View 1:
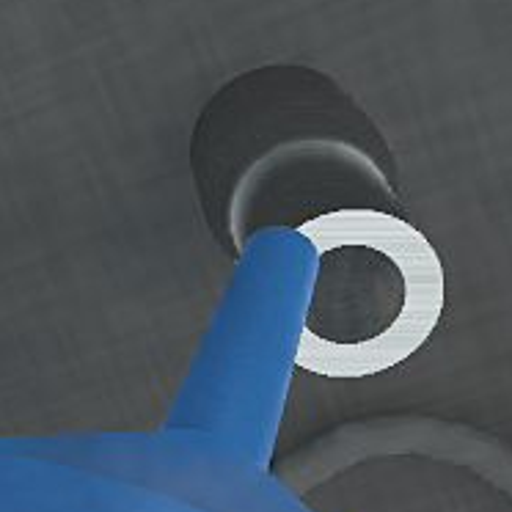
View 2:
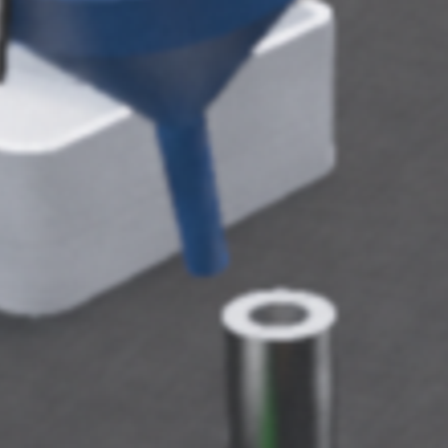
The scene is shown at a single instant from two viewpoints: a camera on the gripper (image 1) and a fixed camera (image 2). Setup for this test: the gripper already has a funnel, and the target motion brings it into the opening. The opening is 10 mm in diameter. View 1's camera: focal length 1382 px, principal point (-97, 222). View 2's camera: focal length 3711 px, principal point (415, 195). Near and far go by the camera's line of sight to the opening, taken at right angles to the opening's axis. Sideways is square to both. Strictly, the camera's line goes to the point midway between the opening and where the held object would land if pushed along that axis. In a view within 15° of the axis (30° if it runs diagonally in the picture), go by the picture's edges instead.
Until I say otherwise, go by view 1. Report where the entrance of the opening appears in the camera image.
(349, 295)
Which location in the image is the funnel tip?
(280, 258)
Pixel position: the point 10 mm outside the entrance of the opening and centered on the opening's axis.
(372, 340)
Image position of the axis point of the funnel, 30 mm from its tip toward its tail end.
(202, 478)
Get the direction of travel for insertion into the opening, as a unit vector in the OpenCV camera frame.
[0.11, -0.34, 0.93]
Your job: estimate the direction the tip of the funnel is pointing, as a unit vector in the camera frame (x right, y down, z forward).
[0.39, -0.48, 0.79]
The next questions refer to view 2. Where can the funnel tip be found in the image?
(206, 262)
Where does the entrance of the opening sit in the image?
(278, 314)
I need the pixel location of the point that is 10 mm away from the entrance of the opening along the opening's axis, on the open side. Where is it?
(277, 253)
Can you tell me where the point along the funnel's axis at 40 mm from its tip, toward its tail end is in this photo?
(167, 57)
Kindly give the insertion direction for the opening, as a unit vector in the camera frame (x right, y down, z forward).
[0.01, 0.92, 0.39]
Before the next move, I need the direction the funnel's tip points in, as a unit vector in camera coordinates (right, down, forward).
[0.10, 0.74, 0.66]
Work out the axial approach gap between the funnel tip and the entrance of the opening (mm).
8.8 mm
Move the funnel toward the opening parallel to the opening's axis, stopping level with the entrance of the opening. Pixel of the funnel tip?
(208, 316)
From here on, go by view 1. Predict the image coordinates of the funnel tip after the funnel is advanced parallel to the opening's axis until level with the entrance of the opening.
(266, 223)
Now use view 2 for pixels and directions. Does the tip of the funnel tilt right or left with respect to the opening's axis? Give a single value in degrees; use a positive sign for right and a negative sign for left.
+7
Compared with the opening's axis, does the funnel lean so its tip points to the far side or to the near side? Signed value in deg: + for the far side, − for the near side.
+19
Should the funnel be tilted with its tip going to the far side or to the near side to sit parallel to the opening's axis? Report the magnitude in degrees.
Near side, 19 degrees
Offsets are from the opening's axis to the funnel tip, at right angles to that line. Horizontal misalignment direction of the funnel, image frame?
left
